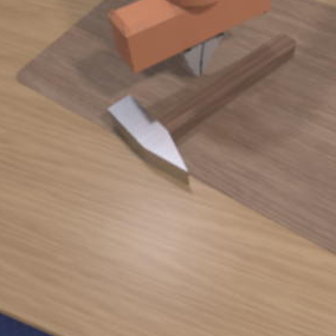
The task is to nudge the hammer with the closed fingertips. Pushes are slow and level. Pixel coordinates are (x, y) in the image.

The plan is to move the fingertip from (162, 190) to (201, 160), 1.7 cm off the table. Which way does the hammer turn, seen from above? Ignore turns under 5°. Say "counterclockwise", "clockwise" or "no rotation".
counterclockwise
